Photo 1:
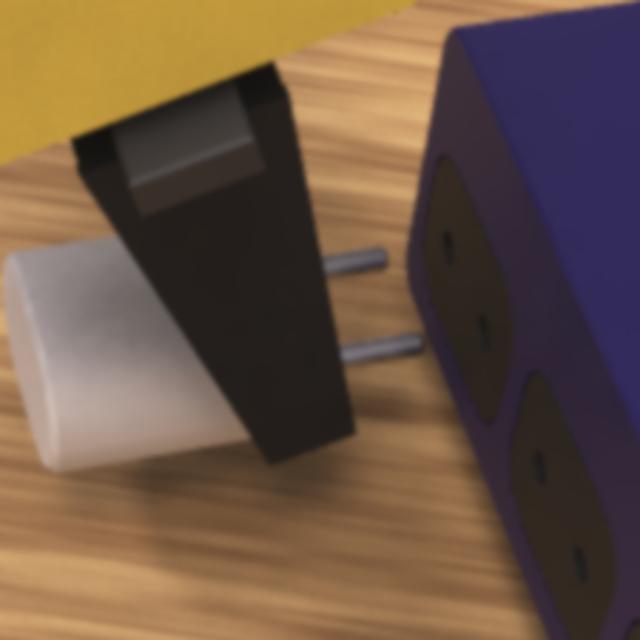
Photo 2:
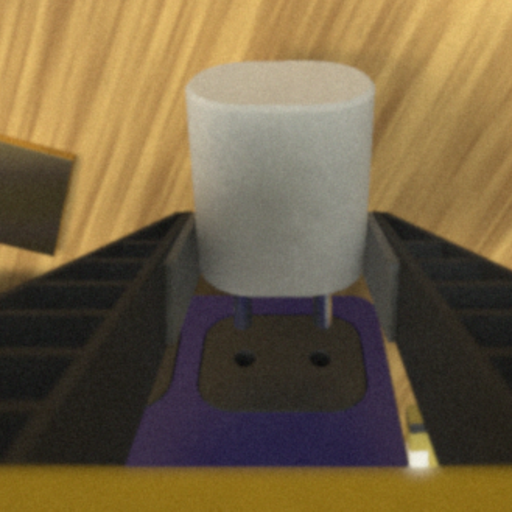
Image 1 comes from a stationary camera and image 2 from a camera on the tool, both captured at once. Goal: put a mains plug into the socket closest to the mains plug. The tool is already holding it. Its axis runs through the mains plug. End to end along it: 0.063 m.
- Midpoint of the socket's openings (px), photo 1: (465, 290)
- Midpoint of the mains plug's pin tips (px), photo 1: (402, 300)
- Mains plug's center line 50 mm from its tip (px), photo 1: (107, 349)
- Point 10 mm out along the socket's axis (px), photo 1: (408, 299)
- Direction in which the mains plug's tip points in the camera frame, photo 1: [0.97, -0.18, 0.18]
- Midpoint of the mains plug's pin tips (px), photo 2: (282, 324)
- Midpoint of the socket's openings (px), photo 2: (282, 358)
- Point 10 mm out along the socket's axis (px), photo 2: (282, 327)
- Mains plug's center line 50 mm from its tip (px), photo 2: (280, 141)
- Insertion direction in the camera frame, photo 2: [0.00, 0.90, 0.43]
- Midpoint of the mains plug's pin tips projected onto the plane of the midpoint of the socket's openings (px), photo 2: (282, 358)
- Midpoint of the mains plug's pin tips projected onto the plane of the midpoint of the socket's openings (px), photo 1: (465, 290)
